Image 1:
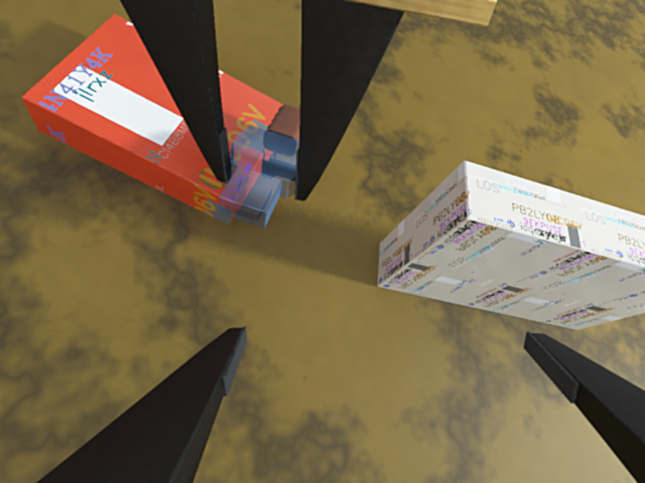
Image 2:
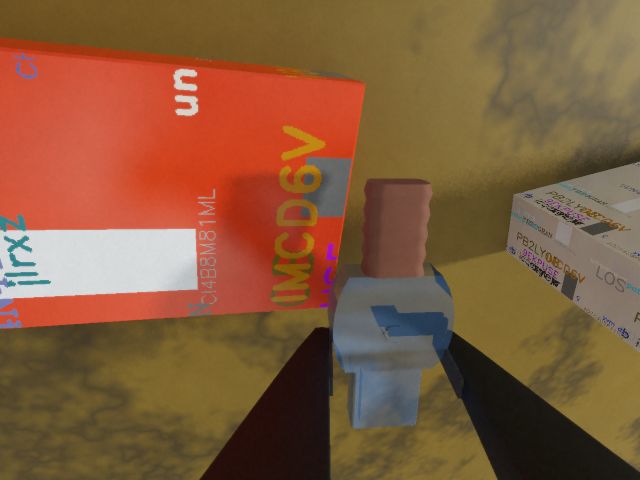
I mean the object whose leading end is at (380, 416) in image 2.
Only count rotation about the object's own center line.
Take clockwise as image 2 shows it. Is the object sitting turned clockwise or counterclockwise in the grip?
Counterclockwise
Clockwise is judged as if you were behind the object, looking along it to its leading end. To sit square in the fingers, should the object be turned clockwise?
Yes
